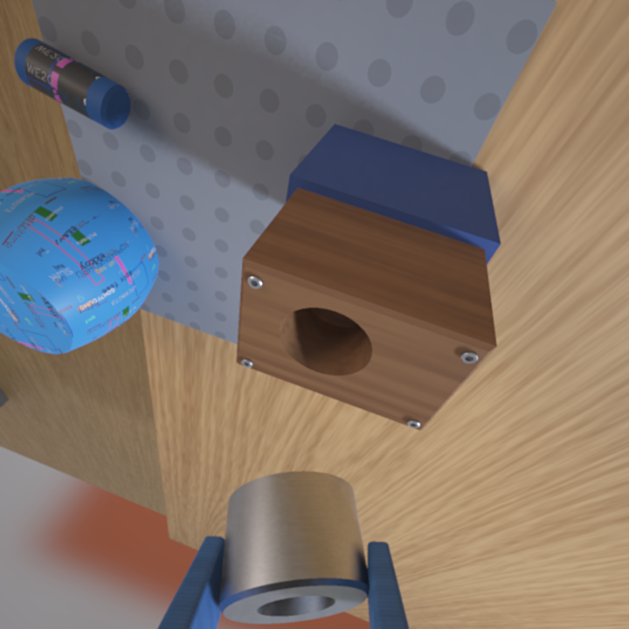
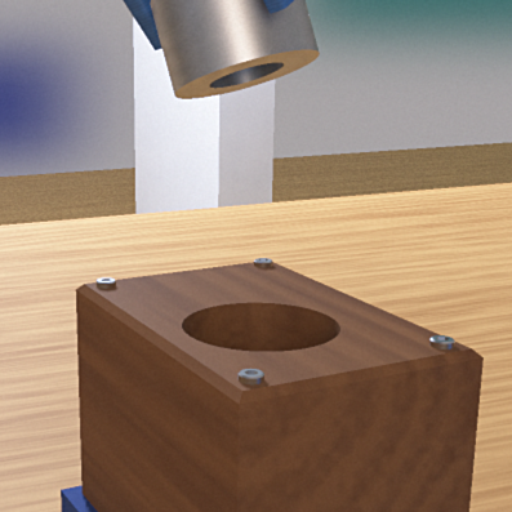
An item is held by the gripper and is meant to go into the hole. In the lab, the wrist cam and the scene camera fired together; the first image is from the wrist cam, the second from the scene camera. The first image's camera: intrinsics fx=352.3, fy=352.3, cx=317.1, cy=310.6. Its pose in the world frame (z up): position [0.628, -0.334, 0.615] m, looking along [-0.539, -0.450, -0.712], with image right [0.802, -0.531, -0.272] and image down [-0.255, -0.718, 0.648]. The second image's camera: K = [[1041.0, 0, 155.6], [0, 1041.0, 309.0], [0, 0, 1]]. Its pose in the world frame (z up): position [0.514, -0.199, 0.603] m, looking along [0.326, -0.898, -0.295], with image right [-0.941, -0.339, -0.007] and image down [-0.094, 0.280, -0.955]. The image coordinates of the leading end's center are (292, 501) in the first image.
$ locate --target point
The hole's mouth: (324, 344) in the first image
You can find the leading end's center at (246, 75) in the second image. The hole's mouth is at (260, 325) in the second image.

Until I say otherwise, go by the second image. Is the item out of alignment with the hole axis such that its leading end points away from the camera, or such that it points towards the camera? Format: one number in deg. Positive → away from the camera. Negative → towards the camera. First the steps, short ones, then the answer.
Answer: If it were straight, the item would be seen about 85° from end-on
It's seen about 100° from end-on
Its rear end leans 100 - 85 = 15° away from the camera, so its leading end points towards the camera
Answer: -15
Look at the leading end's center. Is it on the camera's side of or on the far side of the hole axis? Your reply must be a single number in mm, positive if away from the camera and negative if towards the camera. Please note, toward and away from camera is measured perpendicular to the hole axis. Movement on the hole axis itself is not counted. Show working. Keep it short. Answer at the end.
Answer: The second image: leading end at (246, 75), hole at (260, 325)
The first image: leading end at (292, 501), hole at (324, 344)
Let g be the gap along the axis, d the offset away from the second image's camera, and s the offset to the right in the second image
s ≈ -3.8 mm
In the second image it looks 48.5 mm out along the axis: 0.95 g + 0.31 d = 48.5
In the first image it looks 5.3 mm across the axis (right is positive): 0.87 d - 0.49 s = 5.3
Solving: g = 49.8 mm, d = 4.0 mm
Answer: 4.0
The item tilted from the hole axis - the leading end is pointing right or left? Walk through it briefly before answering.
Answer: Leading end at (246, 75)
10 mm back along its center line: (233, 25)
If it were straight, that would be at (247, 22)
The difference has a component of 14.4 px left
At about 5.2 px/mm, that's 14.4 / 5.2 = 2.8 mm
Its rear end leans asin(2.8 / 10) = 16° that way, so its leading end points right
Answer: Right
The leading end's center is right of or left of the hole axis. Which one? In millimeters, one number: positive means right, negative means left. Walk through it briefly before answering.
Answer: Leading end at (246, 75), hole at (260, 325)
Gap along the axis ≈ 49.7 mm
Pushed straight in, it lands at (242, 319)
Its miss has a component of 18.7 px left
Scale that way ≈ 4.86 px/mm
Offset = 18.7 / 4.86 = 3.8 mm
Answer: -3.8
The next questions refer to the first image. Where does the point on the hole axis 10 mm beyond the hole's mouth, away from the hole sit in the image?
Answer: (316, 366)
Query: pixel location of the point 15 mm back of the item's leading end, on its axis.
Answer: (295, 580)
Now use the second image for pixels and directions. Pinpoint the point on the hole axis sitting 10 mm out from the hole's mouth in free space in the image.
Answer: (261, 278)
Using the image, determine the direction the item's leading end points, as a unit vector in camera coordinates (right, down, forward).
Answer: [0.26, 0.97, 0.02]
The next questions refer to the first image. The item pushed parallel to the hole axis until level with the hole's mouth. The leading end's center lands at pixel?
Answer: (340, 347)
